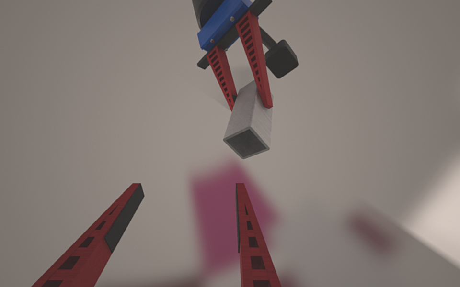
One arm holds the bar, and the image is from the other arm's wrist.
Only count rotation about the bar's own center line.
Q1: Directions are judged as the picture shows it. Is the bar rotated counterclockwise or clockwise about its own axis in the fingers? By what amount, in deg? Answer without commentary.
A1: Clockwise, 4 degrees

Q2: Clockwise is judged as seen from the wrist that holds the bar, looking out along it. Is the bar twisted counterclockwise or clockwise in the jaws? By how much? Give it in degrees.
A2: Counterclockwise, 4 degrees

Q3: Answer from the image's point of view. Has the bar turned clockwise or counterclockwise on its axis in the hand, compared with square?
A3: Clockwise

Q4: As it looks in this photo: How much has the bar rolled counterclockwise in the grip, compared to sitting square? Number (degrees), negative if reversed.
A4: -4
